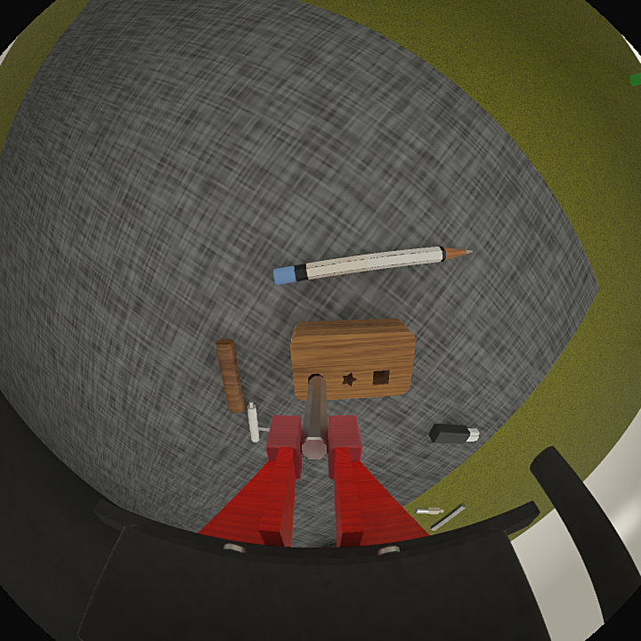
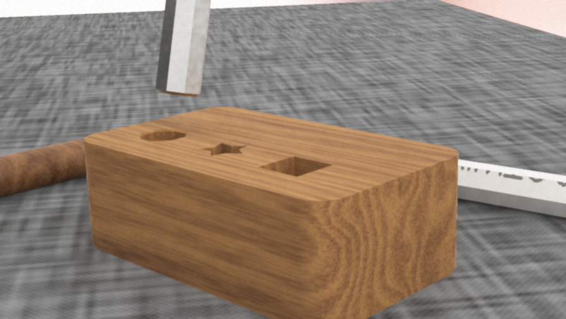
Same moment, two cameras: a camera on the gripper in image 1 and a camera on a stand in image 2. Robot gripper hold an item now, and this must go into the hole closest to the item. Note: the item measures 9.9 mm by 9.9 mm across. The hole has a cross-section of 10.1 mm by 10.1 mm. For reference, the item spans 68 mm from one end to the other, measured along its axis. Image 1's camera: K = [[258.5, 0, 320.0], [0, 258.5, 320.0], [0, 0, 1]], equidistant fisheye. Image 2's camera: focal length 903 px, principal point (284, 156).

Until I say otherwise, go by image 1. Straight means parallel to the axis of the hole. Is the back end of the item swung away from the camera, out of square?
No
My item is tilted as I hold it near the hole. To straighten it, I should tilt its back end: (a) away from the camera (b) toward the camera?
a
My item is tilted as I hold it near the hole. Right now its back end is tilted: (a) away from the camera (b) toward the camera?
b
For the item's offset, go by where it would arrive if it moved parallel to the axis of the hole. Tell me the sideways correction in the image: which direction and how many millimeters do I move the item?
Left, 1 mm
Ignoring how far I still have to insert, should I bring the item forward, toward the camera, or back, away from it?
I should bring it back.
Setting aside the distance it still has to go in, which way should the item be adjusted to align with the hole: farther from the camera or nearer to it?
Farther
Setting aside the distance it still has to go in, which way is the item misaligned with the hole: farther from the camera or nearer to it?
Nearer
